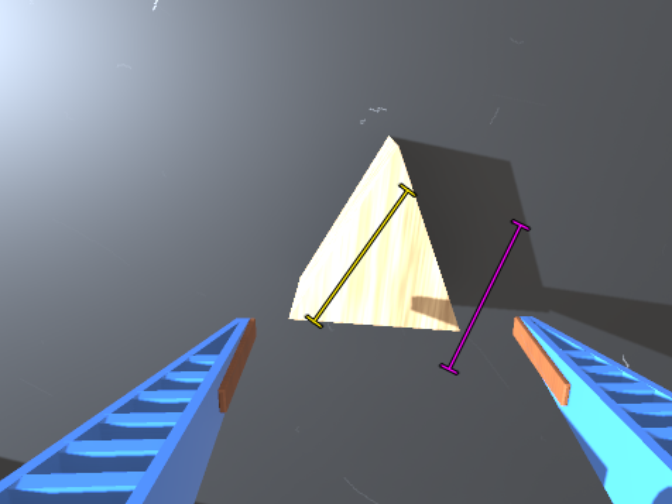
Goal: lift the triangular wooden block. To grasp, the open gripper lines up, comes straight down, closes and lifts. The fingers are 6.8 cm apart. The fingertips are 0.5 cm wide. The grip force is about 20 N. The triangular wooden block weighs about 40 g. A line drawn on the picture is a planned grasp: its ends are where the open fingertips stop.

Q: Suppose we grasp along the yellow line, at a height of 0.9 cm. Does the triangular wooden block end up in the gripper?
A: No
